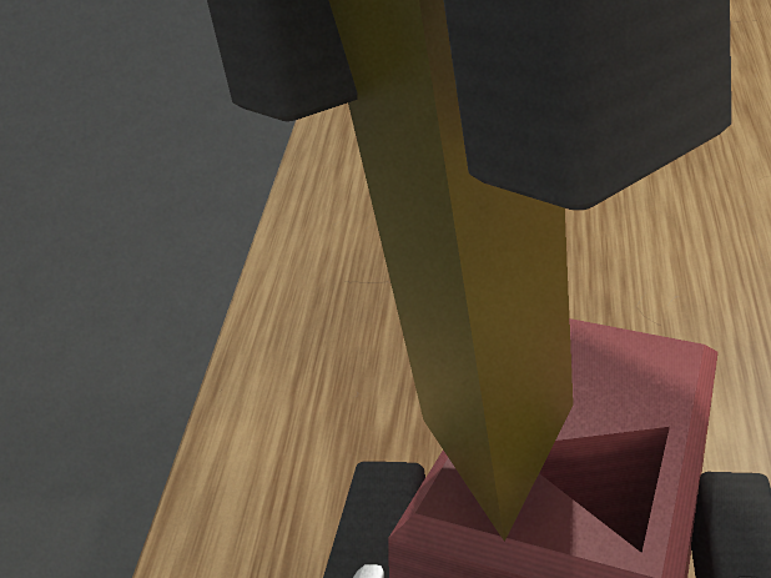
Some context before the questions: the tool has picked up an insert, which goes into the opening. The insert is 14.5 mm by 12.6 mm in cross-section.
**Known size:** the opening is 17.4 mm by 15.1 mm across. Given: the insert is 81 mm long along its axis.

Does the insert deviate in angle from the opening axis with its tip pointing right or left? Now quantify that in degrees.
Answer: right, 4°
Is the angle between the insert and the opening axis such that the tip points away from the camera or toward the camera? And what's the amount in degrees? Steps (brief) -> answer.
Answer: If it were straight, the insert would be seen about 51° from end-on
It's seen about 32° from end-on
Its rear end leans 51 - 32 = 19° toward the camera, so its tip points away from the camera
Final answer: away, 19°
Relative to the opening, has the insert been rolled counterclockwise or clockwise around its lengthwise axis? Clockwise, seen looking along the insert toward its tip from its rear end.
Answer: clockwise
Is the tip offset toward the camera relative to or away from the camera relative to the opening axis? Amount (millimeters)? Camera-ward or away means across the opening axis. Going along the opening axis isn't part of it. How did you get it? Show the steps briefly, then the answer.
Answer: Tip at (500, 451), opening at (604, 470)
Gap along the axis ≈ 2.8 mm
Pushed straight in, it lands at (499, 476)
Its miss has a component of 14.2 px toward the camera
Scale that way ≈ 7.42 px/mm
Offset = 14.2 / 7.42 = 1.9 mm
Final answer: toward, 1.9 mm
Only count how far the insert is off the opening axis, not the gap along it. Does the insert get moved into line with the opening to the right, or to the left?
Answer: right
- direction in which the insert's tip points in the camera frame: [0.05, 0.79, 0.61]
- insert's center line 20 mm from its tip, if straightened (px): (507, 256)
